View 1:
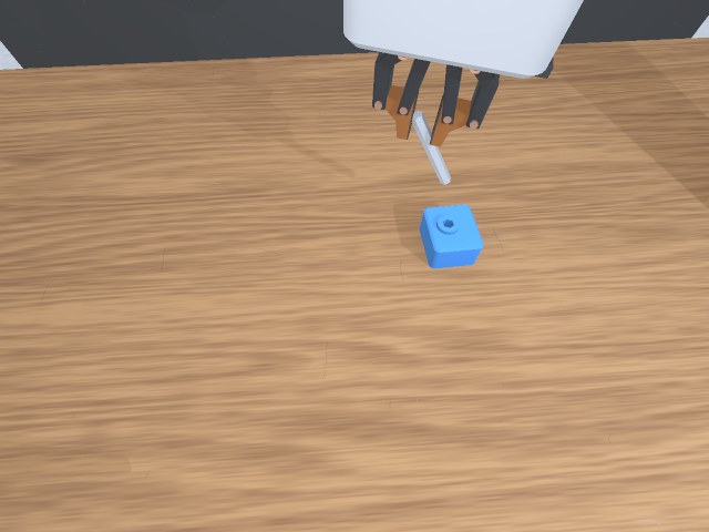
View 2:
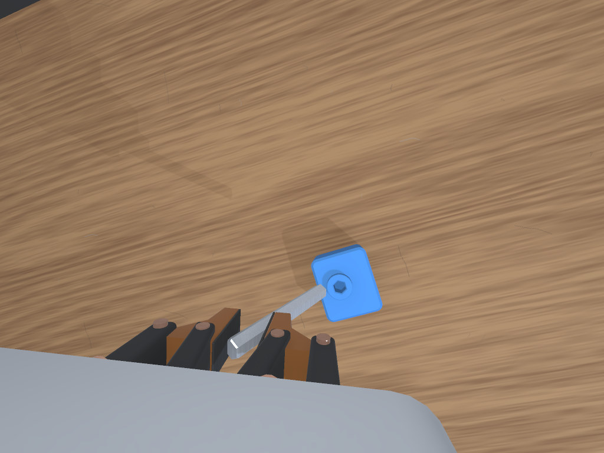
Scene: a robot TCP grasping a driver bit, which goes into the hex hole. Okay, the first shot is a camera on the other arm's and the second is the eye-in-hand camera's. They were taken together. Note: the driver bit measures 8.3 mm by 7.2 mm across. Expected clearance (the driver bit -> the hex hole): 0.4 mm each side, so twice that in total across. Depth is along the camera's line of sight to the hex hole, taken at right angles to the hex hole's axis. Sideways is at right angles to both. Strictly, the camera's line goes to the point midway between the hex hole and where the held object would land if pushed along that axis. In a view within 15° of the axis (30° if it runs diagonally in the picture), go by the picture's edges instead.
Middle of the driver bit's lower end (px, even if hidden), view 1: (445, 180)
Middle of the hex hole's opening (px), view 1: (448, 223)
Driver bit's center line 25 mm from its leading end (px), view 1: (435, 158)
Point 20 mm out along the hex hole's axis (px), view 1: (454, 206)
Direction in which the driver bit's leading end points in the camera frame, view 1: [0.48, 0.43, 0.76]
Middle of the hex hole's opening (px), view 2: (339, 287)
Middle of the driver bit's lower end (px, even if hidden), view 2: (320, 290)
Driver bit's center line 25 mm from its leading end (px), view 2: (294, 308)
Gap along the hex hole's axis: 38.2 mm
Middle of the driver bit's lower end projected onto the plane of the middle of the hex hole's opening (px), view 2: (324, 276)
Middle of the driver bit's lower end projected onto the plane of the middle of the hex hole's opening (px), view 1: (436, 214)
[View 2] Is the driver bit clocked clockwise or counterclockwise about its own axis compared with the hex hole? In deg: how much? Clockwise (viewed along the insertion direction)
Clockwise, 21°
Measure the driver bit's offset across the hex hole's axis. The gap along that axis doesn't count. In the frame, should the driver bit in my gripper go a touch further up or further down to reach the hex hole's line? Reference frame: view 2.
down
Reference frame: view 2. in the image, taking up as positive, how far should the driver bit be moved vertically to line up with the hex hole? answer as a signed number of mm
-7.4 mm
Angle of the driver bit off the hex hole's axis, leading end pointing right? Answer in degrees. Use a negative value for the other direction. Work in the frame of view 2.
27
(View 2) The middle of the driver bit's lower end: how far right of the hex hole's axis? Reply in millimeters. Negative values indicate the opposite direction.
-10.8
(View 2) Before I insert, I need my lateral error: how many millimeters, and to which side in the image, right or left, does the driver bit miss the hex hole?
10.8 mm, left
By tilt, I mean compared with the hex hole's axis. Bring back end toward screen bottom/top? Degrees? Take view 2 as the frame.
Toward screen top, 7°
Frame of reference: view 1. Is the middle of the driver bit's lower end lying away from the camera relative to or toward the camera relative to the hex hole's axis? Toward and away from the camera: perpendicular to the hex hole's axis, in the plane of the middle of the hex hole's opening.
Away
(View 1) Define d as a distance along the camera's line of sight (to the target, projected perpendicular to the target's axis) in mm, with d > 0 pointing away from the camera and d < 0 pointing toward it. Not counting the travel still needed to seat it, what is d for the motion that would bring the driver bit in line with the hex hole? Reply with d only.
-5.4
